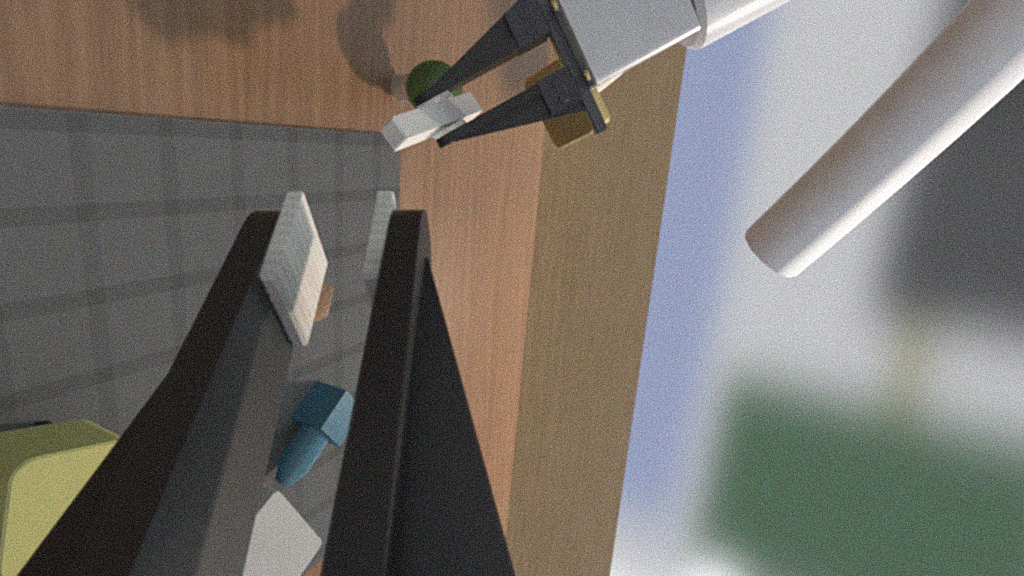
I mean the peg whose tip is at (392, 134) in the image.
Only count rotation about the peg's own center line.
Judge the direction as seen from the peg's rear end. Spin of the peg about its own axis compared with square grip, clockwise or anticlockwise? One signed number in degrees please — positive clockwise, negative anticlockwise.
+9
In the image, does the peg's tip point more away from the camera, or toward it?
toward
